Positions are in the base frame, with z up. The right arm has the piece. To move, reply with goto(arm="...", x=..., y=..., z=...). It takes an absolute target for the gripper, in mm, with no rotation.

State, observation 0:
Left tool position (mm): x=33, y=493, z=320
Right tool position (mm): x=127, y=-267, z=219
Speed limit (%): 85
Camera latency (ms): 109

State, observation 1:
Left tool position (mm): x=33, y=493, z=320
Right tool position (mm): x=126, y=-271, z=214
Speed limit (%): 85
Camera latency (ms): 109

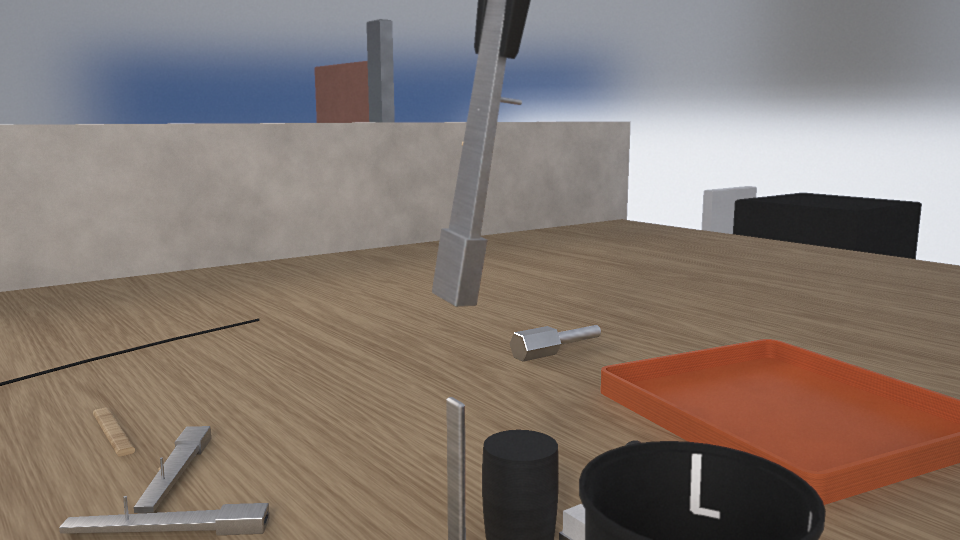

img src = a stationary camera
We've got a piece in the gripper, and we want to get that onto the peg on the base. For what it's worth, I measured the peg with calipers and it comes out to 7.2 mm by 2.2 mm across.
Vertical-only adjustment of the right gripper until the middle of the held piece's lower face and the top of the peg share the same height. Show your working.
Now at x=126, y=-271, z=214
Move by x=0, y=0, z=-27
x: 126 + 0 = 126
y: -271 + 0 = -271
z: 214 - 27 = 187
Answer: goto(arm="right", x=126, y=-271, z=187)
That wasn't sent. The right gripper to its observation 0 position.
goto(arm="right", x=127, y=-267, z=219)
